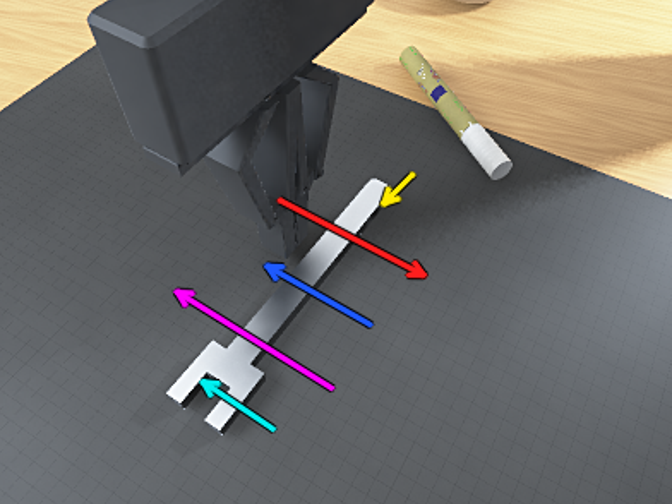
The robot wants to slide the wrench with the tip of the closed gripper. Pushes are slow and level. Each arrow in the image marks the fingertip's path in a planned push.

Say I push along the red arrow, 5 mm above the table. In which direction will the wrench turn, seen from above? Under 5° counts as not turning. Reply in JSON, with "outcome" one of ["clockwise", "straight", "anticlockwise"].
{"outcome": "clockwise"}
